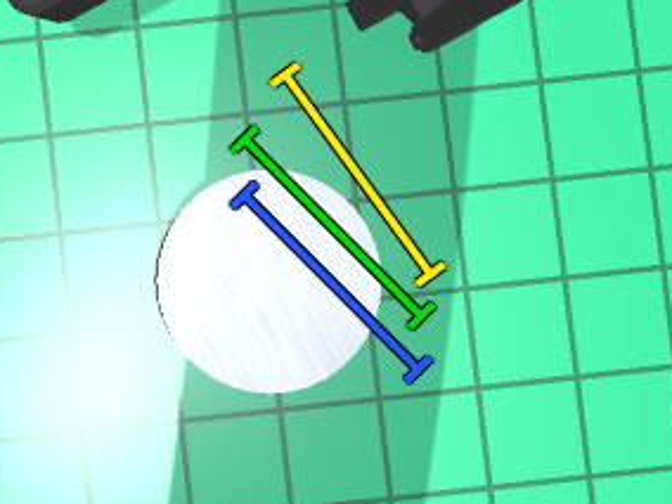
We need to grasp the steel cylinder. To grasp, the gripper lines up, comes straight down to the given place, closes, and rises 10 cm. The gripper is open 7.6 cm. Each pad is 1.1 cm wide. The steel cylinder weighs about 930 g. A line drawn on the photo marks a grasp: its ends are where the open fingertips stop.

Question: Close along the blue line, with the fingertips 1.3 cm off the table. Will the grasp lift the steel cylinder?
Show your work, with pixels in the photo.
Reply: Open fingertips: [244, 195] and [418, 369]
Way in: a finger hits the steel cylinder at [237, 199].
Answer: No.
